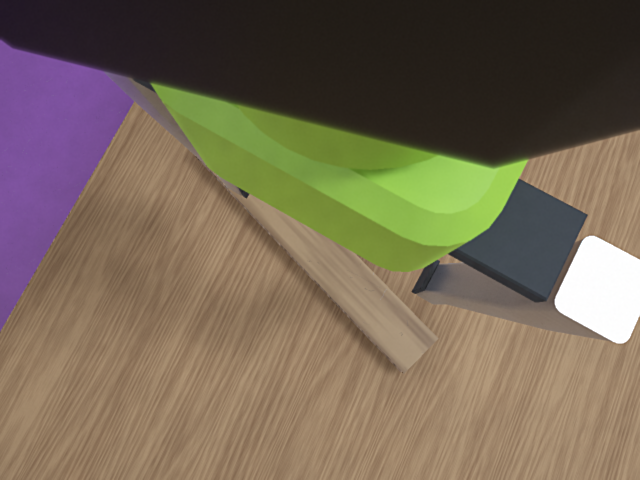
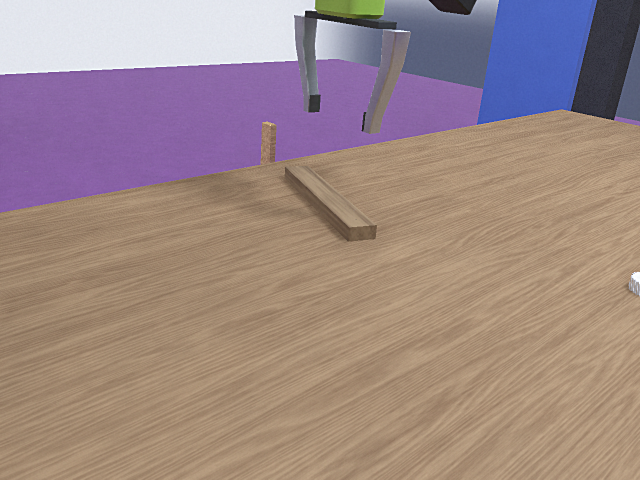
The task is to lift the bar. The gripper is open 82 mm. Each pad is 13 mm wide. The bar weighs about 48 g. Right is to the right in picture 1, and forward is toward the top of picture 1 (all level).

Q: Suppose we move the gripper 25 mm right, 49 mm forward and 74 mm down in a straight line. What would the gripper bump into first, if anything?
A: Nothing
